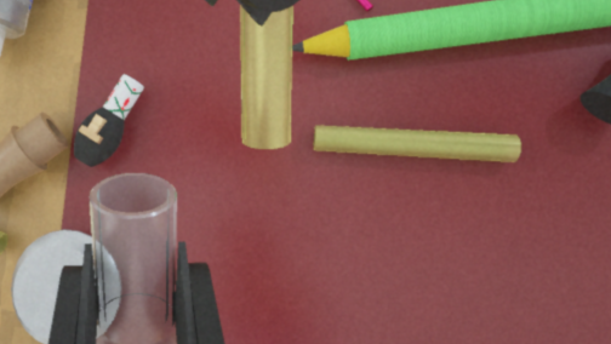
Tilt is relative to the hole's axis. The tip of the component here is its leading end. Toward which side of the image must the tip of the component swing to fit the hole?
Left

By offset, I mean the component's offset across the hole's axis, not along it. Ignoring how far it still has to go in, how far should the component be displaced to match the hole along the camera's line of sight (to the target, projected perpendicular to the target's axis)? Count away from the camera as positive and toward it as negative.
-24 mm

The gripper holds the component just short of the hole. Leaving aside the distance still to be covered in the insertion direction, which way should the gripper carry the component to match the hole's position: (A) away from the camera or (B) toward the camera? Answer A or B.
B

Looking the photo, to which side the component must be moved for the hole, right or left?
Left

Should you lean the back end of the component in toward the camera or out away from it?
toward
